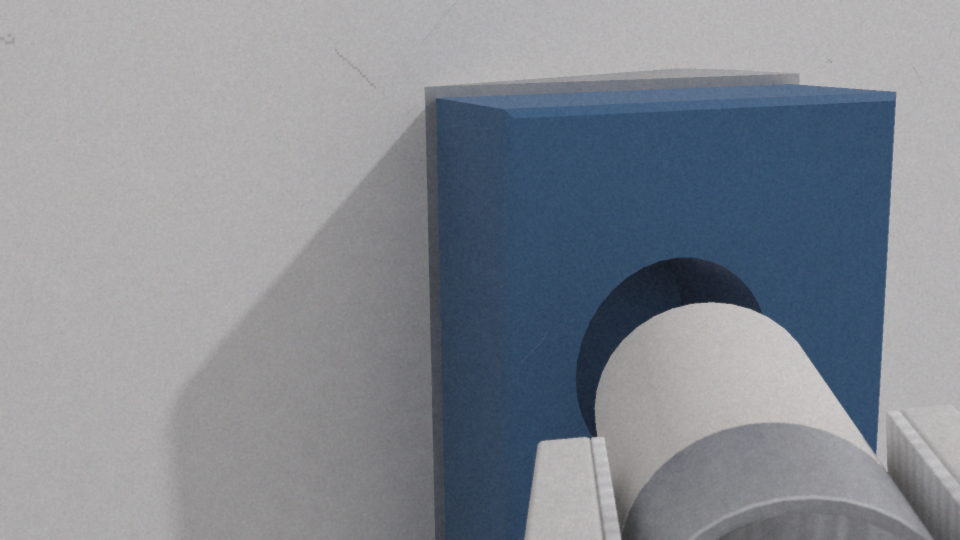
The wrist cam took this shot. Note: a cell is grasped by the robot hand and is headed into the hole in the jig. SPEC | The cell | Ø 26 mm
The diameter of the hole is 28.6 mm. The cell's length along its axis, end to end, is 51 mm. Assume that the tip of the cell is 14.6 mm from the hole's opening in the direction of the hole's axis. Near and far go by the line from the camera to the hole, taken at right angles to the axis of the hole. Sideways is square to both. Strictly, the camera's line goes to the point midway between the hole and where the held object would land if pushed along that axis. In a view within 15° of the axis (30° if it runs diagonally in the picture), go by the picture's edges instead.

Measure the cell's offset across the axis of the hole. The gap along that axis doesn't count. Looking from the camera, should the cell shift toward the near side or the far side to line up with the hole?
Far side

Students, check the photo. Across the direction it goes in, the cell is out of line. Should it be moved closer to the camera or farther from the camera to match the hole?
Farther

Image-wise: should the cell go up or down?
Up

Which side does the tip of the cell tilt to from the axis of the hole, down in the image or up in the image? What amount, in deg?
15° up

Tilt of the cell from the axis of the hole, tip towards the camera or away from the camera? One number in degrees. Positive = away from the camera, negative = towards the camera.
+19

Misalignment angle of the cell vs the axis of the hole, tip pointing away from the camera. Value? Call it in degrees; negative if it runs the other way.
+19
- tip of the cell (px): (705, 407)
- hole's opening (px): (675, 365)
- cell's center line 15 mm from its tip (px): (727, 461)
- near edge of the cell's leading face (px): (614, 349)
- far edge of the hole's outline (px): (753, 407)
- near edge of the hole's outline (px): (590, 321)
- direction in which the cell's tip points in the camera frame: [0.04, -0.26, 0.97]
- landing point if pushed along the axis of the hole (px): (644, 374)
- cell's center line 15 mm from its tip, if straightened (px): (782, 449)
